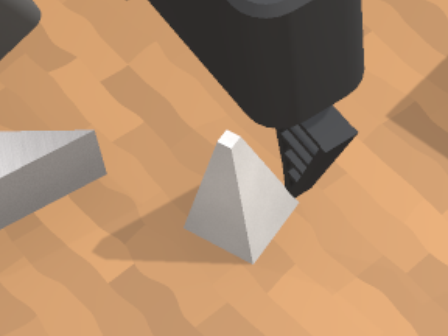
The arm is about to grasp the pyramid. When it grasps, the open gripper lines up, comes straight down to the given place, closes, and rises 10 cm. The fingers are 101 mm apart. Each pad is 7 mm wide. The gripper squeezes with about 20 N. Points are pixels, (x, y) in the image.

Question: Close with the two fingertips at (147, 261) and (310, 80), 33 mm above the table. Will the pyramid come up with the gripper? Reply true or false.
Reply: true
